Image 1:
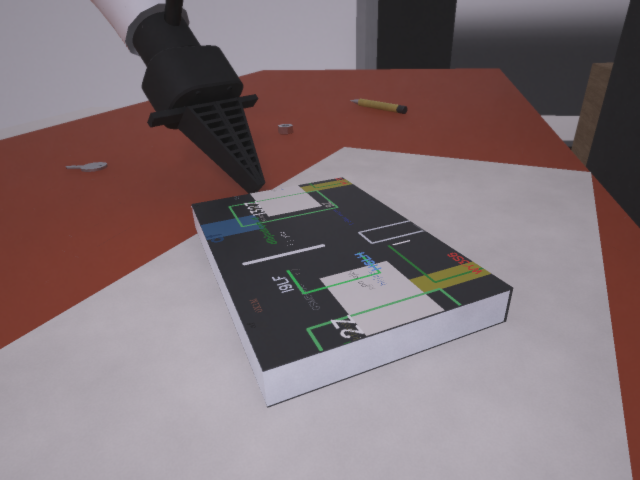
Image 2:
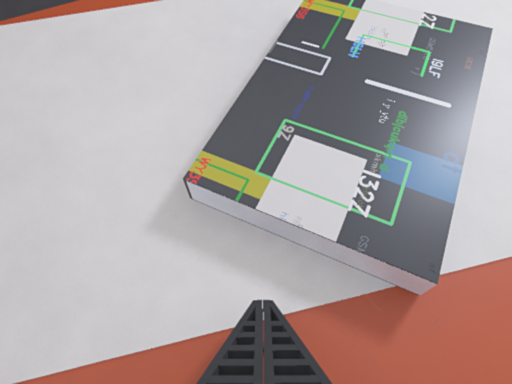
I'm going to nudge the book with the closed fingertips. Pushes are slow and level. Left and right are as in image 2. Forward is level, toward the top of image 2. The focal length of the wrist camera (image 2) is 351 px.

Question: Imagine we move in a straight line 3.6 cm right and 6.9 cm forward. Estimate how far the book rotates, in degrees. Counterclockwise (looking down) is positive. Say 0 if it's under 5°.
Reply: 0

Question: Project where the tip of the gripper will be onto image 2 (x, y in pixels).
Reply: [329, 183]
